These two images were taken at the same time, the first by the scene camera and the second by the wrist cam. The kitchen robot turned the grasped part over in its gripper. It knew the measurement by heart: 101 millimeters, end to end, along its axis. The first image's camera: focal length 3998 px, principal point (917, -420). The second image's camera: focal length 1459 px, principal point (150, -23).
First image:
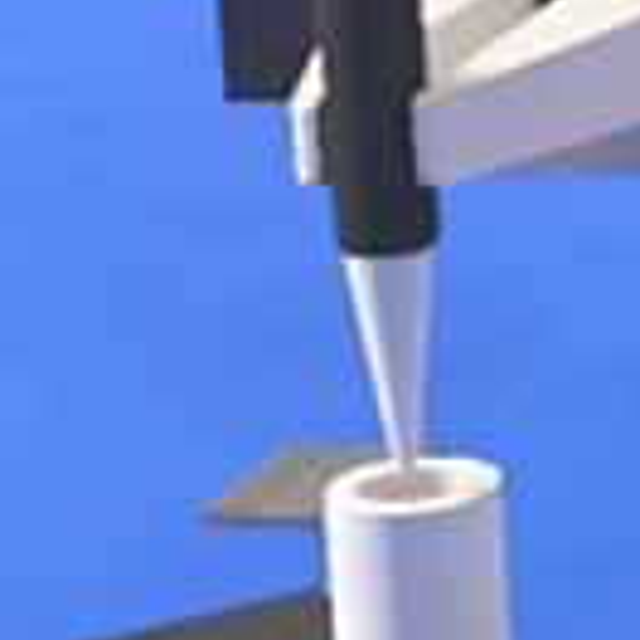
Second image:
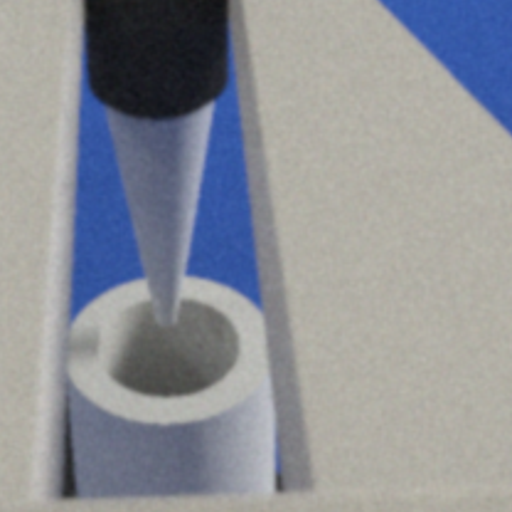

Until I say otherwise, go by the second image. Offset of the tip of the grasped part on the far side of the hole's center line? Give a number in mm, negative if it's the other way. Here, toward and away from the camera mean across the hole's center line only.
+1.7
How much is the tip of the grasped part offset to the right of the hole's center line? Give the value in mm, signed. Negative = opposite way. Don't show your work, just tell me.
-0.1
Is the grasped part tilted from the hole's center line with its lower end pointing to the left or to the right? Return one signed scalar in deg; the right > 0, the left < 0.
-1
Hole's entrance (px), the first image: (412, 484)
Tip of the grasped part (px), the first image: (407, 475)
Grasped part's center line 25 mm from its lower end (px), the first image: (389, 258)
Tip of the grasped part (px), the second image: (166, 319)
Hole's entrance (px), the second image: (168, 345)
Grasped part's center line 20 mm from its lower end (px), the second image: (160, 145)
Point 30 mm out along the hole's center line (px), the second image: (156, 75)
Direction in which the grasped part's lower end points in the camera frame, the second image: [0.03, 0.87, 0.48]
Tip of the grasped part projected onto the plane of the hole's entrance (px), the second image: (166, 332)
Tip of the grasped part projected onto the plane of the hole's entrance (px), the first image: (408, 489)
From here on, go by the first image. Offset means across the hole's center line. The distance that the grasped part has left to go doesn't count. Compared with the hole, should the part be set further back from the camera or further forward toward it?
Further back
